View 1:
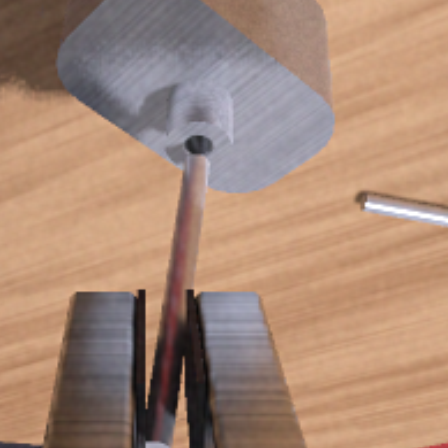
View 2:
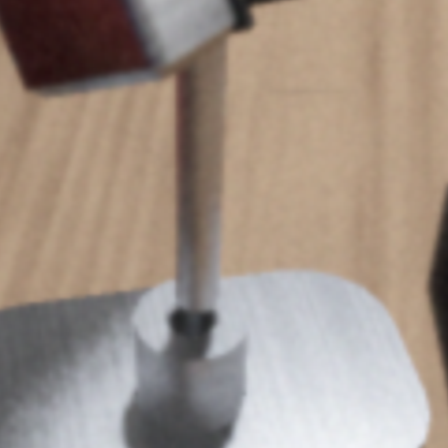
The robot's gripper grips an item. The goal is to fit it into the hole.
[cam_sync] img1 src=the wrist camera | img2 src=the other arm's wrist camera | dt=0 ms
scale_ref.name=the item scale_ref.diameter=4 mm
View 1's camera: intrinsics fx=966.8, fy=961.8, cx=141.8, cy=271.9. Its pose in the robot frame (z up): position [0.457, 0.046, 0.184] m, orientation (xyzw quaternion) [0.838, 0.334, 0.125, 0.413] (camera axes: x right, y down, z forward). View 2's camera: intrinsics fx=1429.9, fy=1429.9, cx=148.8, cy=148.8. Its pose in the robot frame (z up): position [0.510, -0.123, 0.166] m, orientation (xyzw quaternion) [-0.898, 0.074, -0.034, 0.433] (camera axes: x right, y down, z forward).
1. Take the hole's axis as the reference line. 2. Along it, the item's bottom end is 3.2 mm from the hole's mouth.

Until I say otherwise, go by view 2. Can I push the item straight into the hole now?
Not yet. Swing the item's back end 5° away from the camera, pivoting on its tip. Then slide it straight in.
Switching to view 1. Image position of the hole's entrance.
(197, 146)
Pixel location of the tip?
(197, 163)
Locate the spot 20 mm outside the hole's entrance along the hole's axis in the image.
(193, 242)
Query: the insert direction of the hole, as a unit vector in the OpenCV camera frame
[0.07, -0.78, 0.63]
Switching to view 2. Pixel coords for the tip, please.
(197, 295)
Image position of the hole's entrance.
(191, 317)
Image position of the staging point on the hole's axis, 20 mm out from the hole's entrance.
(195, 146)
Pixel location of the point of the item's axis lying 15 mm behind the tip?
(199, 176)
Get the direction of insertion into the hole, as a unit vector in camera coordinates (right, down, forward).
[0.00, 0.78, 0.62]
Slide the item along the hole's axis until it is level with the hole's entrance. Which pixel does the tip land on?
(196, 320)
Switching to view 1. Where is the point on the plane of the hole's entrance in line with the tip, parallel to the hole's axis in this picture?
(197, 149)
